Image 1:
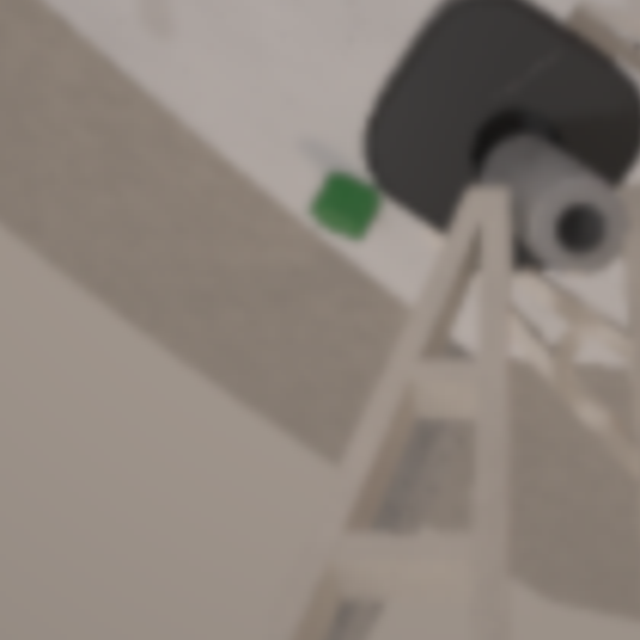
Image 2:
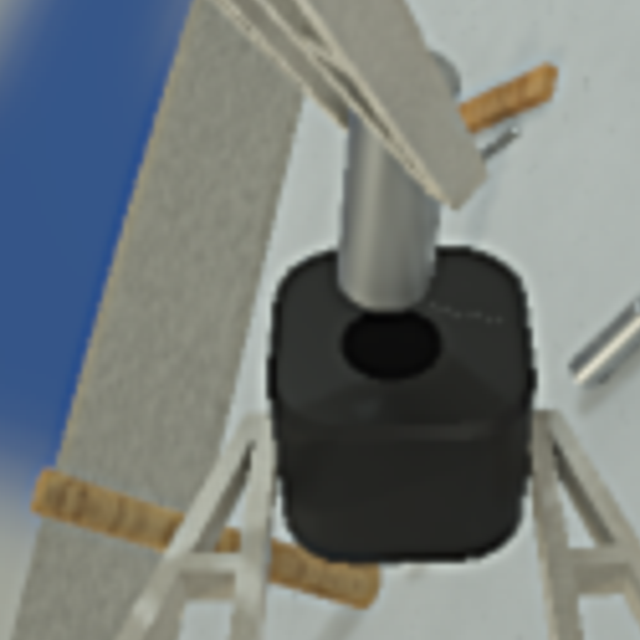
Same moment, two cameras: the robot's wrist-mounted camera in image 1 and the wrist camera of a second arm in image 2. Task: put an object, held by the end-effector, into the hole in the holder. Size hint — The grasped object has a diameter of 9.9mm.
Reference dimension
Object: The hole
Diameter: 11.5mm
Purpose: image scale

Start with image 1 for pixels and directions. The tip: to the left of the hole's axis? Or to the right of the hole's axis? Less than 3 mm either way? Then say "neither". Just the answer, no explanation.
neither
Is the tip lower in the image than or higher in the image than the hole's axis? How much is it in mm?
Lower, 0.9 mm
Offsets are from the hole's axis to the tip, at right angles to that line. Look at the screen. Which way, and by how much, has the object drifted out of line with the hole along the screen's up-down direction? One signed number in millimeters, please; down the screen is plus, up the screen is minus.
+0.9 mm
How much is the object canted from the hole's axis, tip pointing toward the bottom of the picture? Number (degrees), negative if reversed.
1
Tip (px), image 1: [524, 179]
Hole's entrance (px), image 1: [517, 153]
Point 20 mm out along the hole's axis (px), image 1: [526, 186]
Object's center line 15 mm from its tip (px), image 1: [553, 204]
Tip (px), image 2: [383, 274]
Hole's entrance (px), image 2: [391, 343]
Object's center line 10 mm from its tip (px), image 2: [391, 208]
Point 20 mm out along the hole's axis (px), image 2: [388, 205]
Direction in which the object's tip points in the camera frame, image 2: [-0.09, 0.77, 0.63]
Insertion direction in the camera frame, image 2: [0.00, 0.84, 0.54]
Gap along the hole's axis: 11.2 mm
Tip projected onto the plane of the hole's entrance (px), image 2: [385, 348]
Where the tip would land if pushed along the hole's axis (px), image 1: [520, 161]
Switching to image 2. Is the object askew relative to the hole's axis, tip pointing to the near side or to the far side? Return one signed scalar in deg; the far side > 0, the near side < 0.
7
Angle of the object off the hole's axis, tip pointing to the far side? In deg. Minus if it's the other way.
7
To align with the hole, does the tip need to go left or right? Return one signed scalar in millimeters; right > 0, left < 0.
0.6
